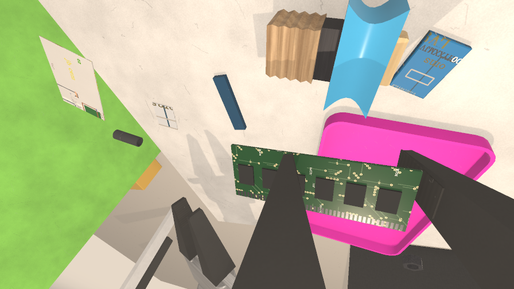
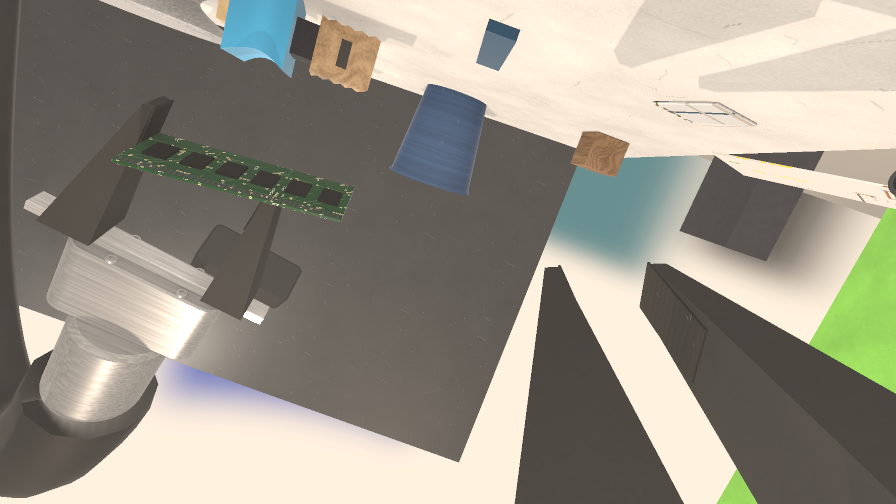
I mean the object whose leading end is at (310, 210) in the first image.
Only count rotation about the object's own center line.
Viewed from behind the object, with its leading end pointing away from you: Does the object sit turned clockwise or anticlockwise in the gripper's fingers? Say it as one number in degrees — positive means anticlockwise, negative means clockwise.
-21
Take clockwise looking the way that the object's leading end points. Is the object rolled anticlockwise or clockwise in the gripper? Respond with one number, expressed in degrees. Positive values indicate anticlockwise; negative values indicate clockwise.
-21
